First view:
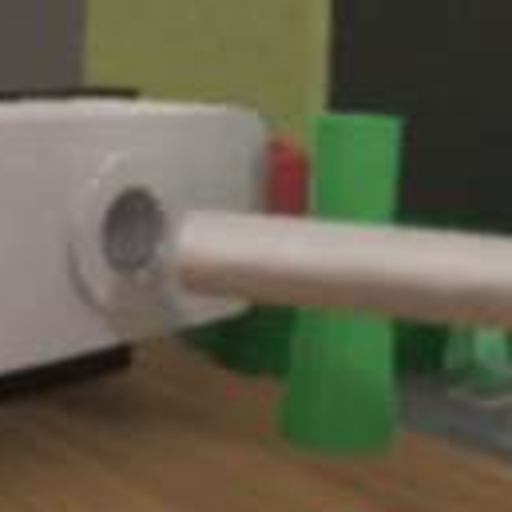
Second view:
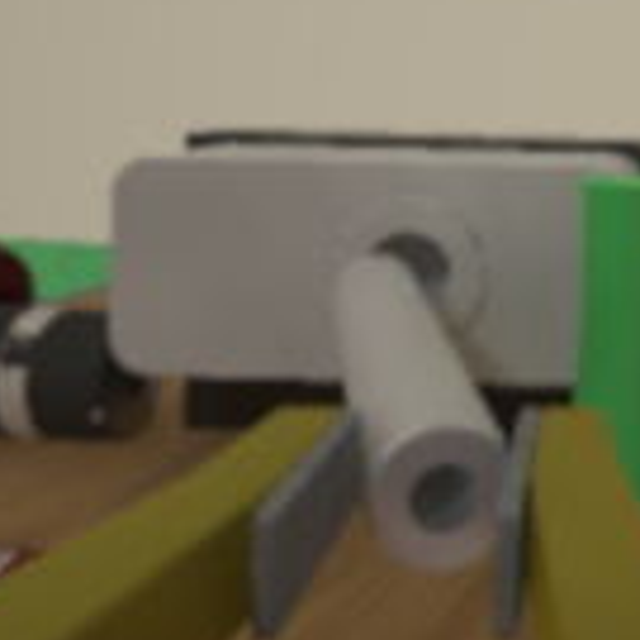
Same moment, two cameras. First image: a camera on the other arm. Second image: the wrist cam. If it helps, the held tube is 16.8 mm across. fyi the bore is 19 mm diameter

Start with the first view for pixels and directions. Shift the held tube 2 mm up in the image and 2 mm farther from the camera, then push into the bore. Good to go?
No. Tilt the held tube's back end 5 degrees down in the image and 18 degrees closer to the camera, pivoting on its tip. Then make that move, and slide it straight in.
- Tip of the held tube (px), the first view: [192, 251]
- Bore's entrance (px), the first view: [134, 232]
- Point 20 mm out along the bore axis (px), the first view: [208, 246]
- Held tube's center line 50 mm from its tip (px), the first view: [443, 277]
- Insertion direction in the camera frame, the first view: [-0.70, -0.16, 0.69]
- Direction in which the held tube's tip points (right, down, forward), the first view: [-0.89, -0.10, 0.44]
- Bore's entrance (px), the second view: [408, 275]
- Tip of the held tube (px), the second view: [375, 294]
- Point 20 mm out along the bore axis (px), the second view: [384, 292]
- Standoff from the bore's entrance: 18 mm
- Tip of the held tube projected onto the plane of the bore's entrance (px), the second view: [396, 279]
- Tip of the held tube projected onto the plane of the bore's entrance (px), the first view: [126, 239]

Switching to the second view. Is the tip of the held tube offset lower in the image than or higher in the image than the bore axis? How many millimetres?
Lower, 1 mm
